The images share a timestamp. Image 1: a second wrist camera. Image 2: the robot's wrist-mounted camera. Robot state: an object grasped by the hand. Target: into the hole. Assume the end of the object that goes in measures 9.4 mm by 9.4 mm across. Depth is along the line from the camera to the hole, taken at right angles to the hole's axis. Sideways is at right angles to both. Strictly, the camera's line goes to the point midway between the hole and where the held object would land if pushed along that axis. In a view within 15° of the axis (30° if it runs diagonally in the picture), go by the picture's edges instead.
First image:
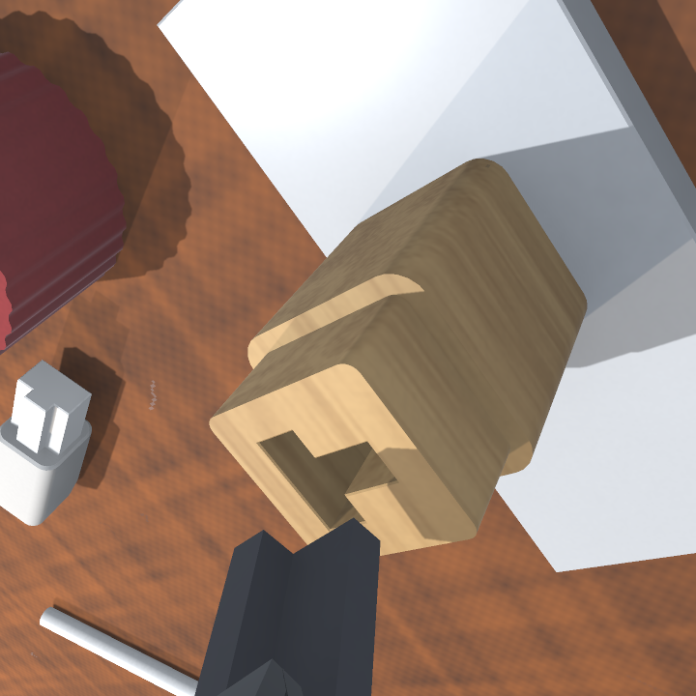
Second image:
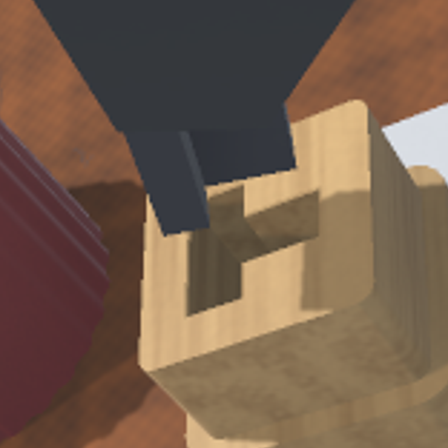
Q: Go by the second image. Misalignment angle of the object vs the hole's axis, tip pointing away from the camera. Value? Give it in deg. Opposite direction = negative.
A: 16.4
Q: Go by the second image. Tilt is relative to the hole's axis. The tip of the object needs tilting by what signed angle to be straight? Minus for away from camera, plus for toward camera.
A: +16.4°
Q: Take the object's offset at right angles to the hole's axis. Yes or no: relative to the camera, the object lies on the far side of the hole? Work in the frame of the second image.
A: No
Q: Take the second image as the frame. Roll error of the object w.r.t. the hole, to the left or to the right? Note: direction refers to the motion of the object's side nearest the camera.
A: Right
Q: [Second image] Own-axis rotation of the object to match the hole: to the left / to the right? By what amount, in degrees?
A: Left, 4.0°
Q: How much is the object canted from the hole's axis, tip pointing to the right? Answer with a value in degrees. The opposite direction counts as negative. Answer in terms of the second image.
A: -12.6
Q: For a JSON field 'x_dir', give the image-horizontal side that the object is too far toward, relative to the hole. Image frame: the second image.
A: right
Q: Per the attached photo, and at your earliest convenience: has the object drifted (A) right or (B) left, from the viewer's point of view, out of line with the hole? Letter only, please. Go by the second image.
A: A
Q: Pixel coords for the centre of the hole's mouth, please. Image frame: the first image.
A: (336, 475)
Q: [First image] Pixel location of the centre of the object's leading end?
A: (321, 553)
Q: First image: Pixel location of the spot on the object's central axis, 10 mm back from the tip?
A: (304, 668)
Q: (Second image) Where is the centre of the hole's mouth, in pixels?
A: (252, 235)
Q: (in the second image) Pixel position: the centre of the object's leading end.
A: (226, 166)
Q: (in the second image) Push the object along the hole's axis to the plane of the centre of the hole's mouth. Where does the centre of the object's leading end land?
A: (281, 238)
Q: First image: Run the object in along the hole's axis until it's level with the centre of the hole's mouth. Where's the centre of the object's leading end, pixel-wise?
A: (363, 481)
